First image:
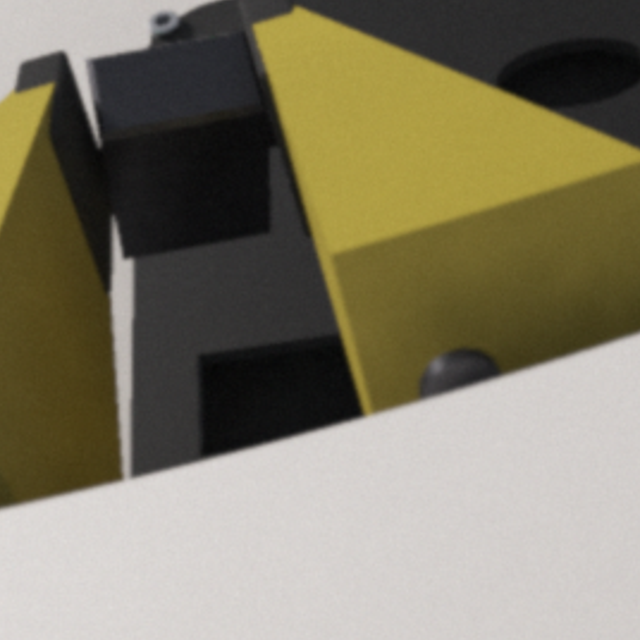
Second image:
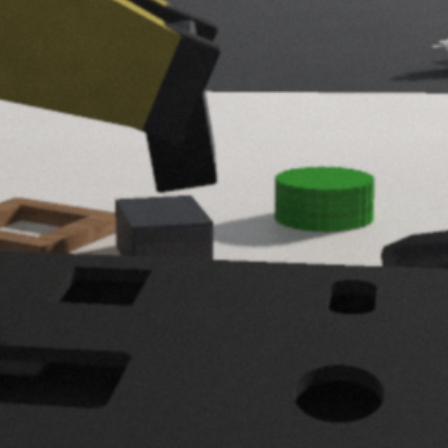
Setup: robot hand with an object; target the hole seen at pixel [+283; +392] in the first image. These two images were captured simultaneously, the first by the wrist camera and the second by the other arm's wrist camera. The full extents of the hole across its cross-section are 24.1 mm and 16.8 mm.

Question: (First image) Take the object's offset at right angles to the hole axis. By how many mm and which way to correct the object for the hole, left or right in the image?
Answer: 3.7 mm right
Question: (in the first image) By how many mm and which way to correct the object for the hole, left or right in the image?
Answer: 3.7 mm right
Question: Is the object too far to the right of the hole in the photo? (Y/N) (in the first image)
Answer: N
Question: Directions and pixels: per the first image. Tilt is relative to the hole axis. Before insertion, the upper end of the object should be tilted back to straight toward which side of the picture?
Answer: Left
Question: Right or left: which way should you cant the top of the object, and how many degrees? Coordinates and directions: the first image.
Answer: Left, 8 degrees
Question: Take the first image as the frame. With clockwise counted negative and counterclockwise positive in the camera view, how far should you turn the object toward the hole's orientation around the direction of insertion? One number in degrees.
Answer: -8°
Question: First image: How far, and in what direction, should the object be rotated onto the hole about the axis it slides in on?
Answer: 8 degrees clockwise
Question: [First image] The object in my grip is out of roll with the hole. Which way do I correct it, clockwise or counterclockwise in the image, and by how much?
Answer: Clockwise, by 8°.
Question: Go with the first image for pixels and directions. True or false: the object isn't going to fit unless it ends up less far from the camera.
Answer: True
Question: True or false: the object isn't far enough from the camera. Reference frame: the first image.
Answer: False
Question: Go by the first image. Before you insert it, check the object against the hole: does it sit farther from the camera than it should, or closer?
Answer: Farther
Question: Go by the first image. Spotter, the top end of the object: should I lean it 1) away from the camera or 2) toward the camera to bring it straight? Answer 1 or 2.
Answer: 1
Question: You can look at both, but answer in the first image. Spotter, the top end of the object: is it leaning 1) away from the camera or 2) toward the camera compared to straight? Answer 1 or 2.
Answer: 2
